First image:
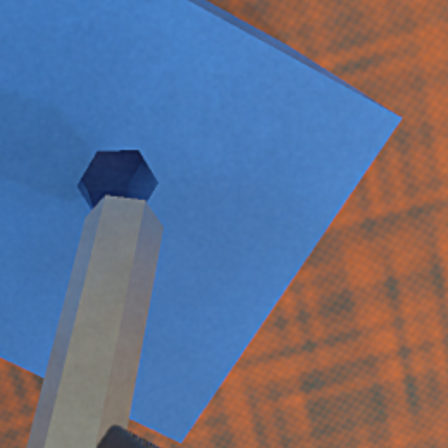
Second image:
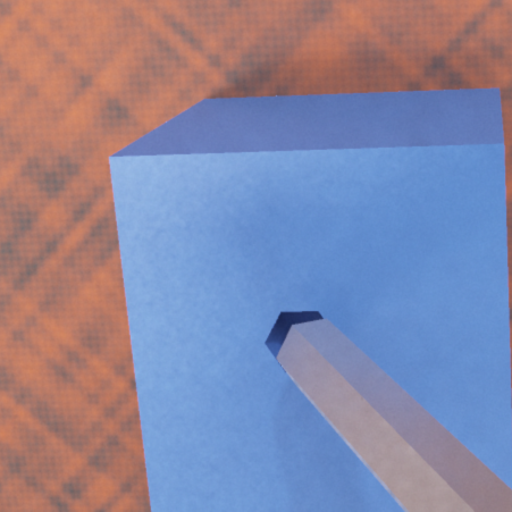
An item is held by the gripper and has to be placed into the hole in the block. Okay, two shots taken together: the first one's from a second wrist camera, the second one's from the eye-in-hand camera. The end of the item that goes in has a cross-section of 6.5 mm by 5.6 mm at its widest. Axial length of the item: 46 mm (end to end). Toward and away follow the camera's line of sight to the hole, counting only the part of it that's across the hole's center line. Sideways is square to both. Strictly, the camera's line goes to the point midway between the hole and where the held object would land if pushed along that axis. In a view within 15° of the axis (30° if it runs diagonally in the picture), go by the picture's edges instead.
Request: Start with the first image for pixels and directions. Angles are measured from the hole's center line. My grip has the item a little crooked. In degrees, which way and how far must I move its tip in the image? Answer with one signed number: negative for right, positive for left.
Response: 24°

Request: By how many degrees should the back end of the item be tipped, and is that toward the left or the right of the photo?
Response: 24°, toward the right.

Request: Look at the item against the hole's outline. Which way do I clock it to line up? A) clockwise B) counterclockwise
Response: B

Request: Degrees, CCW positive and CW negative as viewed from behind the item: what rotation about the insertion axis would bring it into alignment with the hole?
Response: 2°

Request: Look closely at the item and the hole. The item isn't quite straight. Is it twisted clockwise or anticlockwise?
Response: clockwise

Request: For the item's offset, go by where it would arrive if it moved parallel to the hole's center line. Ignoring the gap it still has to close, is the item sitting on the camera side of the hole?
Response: No

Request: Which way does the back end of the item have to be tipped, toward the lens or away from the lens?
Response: Toward the lens
